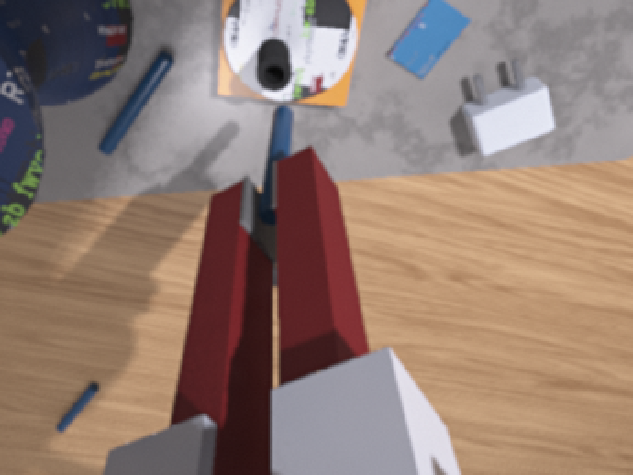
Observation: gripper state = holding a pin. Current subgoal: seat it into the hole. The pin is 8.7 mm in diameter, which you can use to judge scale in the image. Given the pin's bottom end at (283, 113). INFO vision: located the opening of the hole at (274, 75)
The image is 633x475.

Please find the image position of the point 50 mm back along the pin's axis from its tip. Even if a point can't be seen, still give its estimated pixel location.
(275, 185)

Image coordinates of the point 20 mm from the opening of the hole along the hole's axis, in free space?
(274, 94)

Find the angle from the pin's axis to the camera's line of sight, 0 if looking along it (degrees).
29°

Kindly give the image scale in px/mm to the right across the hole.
2.3

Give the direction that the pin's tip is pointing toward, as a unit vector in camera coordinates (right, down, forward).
[0.06, -0.59, 0.80]

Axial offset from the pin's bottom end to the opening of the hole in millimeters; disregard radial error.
12 mm

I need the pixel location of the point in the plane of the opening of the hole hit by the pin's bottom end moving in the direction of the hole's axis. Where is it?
(282, 101)

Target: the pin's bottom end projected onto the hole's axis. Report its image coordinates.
(274, 86)

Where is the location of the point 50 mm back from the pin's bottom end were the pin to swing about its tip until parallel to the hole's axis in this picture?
(286, 179)

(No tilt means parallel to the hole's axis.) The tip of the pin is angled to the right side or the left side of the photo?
It is angled to the right side.

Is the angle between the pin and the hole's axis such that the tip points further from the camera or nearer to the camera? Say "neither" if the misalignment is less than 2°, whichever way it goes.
nearer

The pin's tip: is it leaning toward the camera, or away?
toward

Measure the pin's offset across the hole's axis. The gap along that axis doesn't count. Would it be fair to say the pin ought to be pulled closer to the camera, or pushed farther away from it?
pulled

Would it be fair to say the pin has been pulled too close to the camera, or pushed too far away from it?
pushed

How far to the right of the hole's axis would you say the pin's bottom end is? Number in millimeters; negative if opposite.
3

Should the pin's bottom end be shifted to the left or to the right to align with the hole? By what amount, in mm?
left, 3 mm

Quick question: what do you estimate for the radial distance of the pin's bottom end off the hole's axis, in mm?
13 mm
